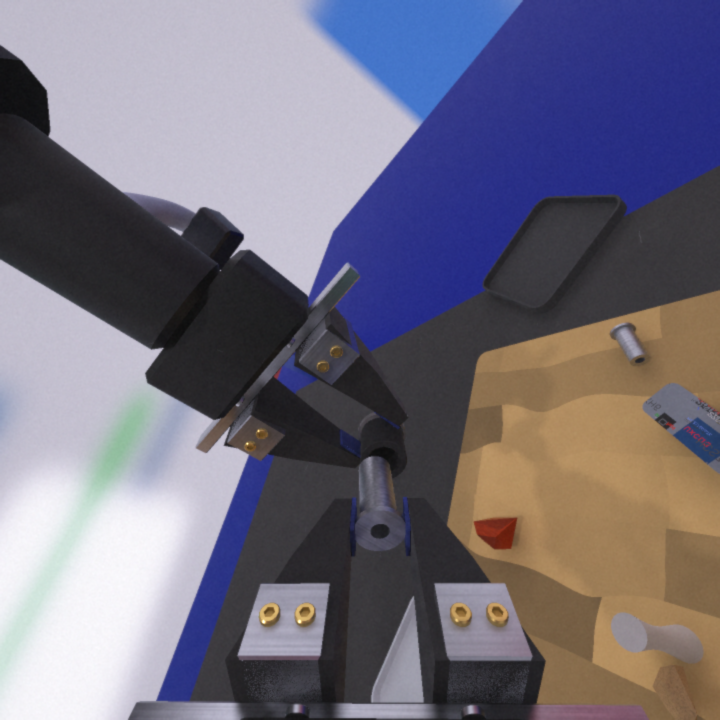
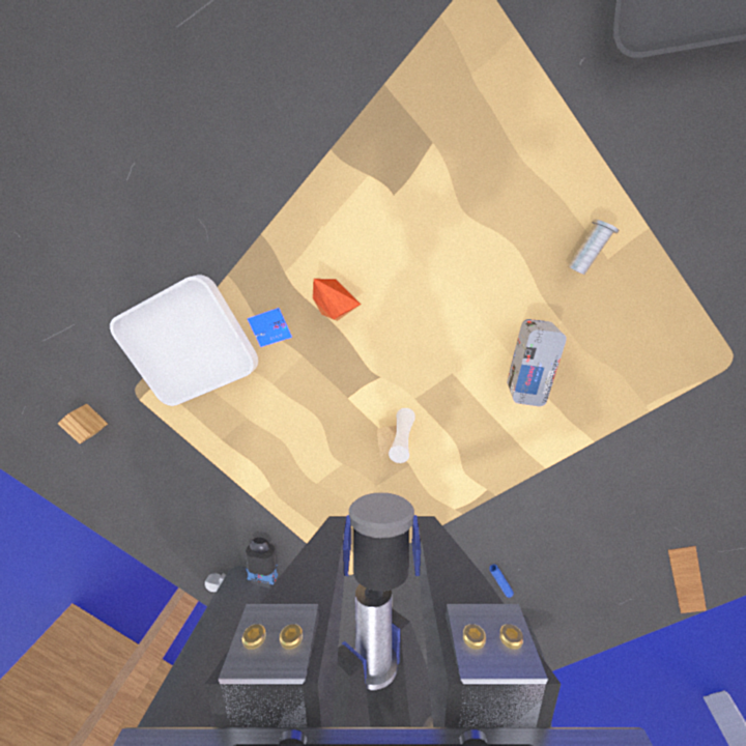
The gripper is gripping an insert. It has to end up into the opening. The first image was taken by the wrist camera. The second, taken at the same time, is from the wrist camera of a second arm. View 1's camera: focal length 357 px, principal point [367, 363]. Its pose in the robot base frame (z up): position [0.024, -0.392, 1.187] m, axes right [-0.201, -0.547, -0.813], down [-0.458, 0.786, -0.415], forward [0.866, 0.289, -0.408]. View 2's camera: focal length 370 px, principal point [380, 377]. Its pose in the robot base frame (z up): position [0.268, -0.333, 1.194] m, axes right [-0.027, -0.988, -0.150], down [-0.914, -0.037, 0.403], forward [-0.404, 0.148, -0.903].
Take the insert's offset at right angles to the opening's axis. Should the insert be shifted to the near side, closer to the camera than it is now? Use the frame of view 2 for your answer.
No

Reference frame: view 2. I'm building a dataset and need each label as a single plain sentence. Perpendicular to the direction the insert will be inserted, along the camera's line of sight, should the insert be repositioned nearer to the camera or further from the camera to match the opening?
It should be repositioned further from the camera.

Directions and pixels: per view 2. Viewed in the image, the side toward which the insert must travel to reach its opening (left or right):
Right

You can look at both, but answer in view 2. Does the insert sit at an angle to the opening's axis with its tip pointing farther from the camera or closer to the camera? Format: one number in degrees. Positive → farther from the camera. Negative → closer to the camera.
-2

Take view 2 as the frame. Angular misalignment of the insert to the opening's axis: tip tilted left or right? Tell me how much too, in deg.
1° left
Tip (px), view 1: [374, 469]
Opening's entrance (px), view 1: [383, 461]
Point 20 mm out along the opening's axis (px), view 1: [385, 491]
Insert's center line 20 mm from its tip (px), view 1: [377, 502]
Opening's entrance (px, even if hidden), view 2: [380, 571]
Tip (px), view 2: [373, 592]
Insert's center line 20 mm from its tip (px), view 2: [373, 636]
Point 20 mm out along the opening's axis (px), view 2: [380, 616]
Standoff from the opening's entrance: 6.4 mm
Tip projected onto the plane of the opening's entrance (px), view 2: [373, 577]
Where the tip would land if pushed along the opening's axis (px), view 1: [374, 460]

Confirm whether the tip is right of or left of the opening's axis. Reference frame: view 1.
Left

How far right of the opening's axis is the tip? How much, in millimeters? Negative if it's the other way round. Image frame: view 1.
-4.3
